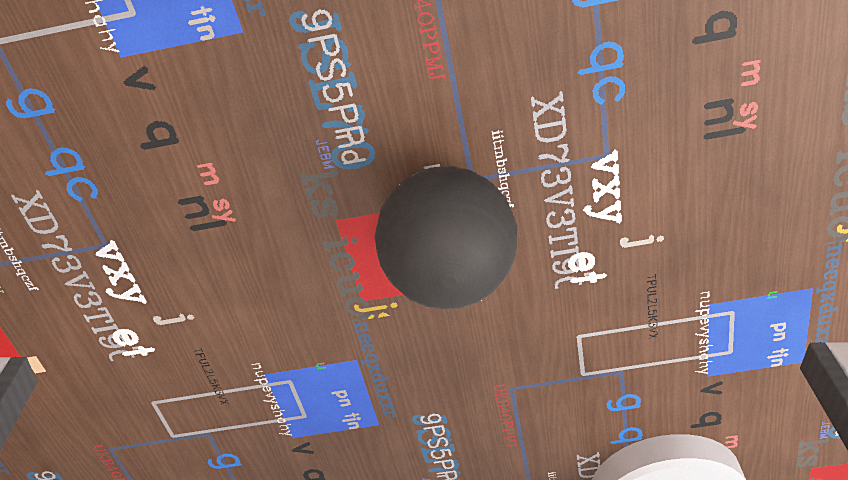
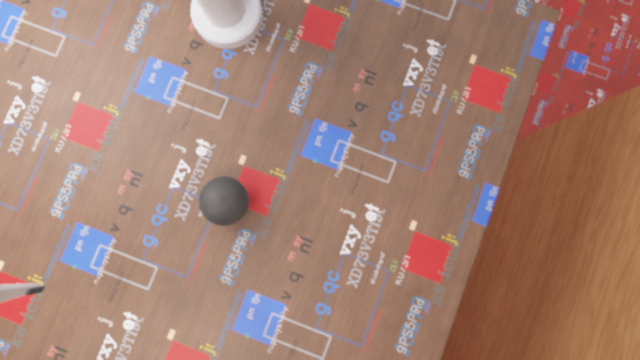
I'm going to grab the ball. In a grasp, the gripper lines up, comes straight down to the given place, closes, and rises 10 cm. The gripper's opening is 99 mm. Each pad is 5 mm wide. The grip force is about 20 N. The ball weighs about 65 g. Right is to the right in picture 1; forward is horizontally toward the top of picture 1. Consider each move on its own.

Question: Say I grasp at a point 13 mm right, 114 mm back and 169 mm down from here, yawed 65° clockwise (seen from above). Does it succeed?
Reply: No.

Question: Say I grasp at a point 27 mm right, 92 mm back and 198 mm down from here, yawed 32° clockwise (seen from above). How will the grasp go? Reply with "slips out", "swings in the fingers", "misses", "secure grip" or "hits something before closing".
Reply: slips out

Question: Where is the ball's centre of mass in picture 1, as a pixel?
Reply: (446, 237)

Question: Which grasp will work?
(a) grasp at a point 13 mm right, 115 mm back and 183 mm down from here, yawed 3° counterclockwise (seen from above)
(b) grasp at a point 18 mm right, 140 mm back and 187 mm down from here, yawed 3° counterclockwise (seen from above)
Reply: (a)

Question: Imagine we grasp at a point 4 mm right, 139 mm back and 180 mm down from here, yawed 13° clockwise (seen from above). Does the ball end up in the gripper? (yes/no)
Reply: no

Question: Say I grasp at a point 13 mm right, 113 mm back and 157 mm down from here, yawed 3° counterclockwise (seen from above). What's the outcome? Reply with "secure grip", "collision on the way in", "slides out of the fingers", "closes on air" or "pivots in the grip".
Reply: closes on air

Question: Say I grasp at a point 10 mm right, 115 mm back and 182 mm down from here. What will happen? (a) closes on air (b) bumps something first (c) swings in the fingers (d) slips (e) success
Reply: e

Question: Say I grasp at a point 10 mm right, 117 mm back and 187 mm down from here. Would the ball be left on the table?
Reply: No.

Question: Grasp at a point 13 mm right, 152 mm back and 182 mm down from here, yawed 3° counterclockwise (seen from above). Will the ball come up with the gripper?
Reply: No.
